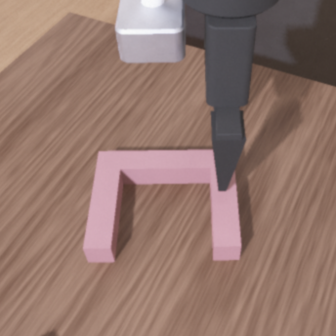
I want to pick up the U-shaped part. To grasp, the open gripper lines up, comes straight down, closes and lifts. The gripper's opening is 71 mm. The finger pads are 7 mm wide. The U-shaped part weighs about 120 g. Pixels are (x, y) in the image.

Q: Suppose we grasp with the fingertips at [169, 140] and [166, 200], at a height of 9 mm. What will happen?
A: It's held firmly, and lifts cleanly.
